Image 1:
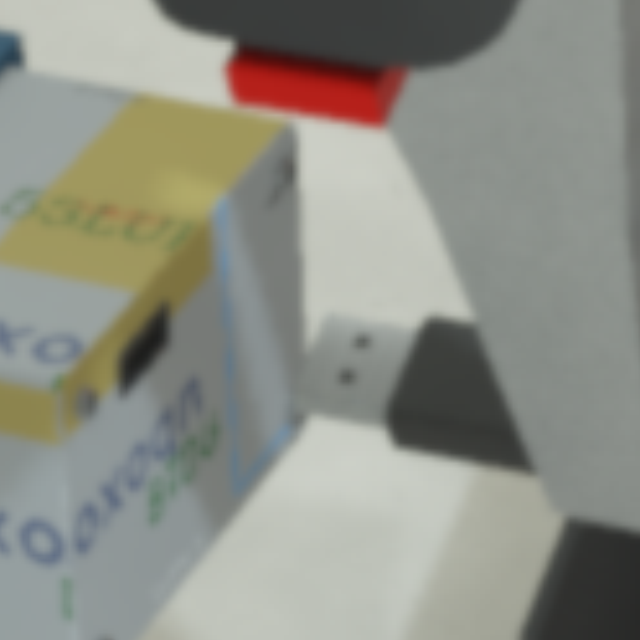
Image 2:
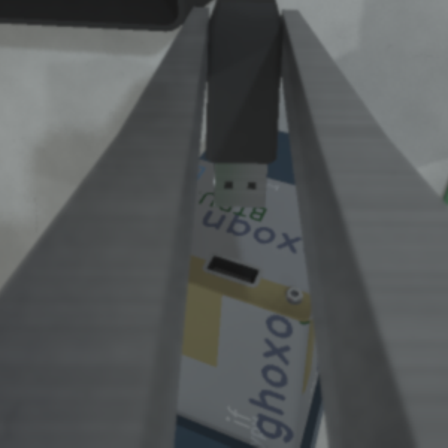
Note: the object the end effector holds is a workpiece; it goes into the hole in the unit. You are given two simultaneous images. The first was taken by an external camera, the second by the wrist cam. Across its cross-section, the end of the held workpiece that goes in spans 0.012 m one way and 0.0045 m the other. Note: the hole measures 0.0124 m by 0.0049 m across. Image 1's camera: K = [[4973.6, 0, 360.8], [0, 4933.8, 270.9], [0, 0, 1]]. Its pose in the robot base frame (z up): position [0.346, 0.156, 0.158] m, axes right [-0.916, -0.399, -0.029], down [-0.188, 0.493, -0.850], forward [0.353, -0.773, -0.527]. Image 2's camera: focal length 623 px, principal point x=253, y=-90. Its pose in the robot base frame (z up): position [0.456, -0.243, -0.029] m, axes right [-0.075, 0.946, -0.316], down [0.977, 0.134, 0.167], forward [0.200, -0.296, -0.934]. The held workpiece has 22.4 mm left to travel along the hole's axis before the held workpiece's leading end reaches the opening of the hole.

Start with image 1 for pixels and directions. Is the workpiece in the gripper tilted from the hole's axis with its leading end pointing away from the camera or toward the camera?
toward

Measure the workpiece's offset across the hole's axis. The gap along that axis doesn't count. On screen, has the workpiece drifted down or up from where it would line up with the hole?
Up

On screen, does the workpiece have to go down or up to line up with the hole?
Down

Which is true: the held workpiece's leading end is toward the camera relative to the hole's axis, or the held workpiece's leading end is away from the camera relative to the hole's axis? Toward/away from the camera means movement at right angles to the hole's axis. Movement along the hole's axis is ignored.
toward

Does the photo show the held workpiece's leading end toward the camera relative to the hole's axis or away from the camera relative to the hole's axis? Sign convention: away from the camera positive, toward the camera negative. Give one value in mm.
-3.6

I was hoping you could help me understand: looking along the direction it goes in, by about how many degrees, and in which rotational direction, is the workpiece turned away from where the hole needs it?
20° counterclockwise

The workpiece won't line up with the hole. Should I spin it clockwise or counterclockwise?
Spin it 20° clockwise.

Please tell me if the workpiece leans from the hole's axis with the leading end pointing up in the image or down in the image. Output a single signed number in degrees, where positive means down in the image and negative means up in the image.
1

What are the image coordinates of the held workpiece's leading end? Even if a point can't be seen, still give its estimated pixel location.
x=311, y=362

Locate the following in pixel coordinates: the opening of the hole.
x=143, y=349

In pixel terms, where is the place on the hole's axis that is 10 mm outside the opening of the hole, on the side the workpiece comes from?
x=221, y=365

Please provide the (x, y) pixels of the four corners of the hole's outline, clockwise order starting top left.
x=165, y=306, x=167, y=340, x=122, y=393, x=119, y=358

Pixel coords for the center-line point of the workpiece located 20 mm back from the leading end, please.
x=474, y=393

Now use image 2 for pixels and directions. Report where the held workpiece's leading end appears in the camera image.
x=239, y=201

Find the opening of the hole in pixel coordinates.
x=233, y=269

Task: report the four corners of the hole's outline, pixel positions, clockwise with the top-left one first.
x=213, y=255, x=259, y=270, x=253, y=284, x=206, y=268

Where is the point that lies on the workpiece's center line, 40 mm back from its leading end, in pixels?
x=245, y=39

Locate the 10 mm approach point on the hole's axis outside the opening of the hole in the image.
x=235, y=234

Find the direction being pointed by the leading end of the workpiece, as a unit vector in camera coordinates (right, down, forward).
[-0.04, 0.98, 0.18]

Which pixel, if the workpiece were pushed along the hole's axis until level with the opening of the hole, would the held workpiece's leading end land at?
x=232, y=283

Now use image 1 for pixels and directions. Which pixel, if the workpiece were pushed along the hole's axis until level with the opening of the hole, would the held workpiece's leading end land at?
x=136, y=325
